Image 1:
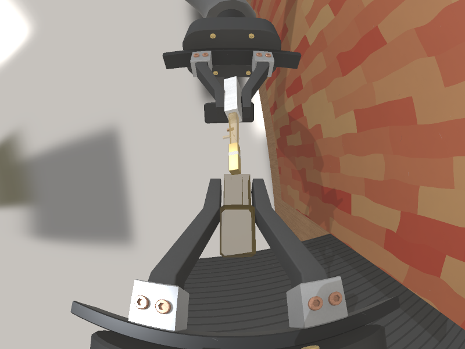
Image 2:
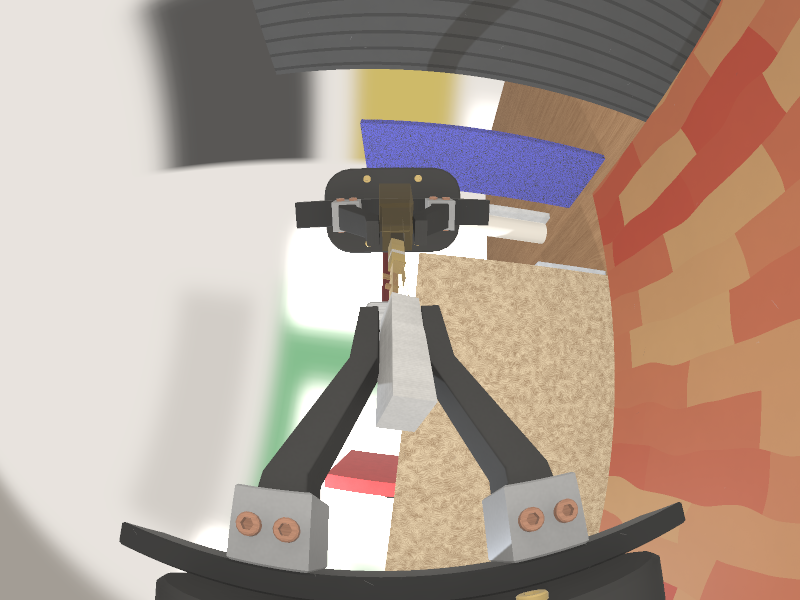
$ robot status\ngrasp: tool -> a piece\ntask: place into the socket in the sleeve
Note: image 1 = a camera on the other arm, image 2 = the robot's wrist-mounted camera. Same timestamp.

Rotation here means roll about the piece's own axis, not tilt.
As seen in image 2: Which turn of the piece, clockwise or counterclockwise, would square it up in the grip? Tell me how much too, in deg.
Counterclockwise, 17°
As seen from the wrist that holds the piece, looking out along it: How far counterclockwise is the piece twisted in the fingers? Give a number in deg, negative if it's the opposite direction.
-17
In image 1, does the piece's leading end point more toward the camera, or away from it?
Toward
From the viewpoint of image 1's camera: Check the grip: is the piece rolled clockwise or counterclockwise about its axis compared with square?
Counterclockwise
